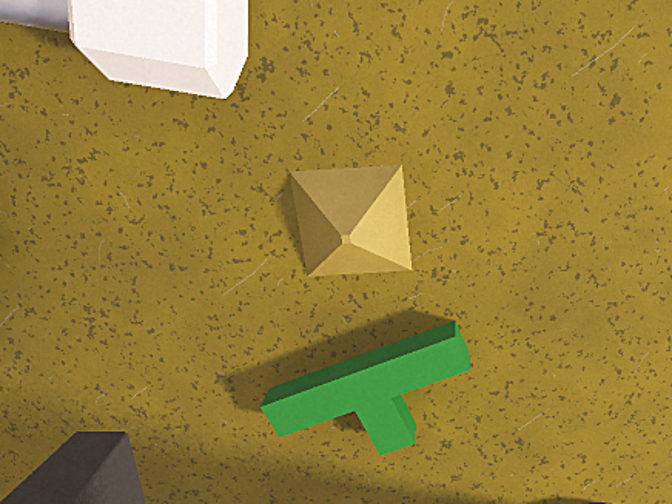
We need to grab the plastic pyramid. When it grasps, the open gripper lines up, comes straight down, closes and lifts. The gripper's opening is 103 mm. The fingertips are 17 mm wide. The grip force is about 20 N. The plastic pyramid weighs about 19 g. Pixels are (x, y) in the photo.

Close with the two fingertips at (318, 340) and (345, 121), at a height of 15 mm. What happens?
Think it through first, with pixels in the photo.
Way in: clear.
The fingers overlap it by 9 mm from their tips.
They meet a corner or a slope.
That's too steep for friction to hold.
Answer: It slips out of the fingers as they lift.
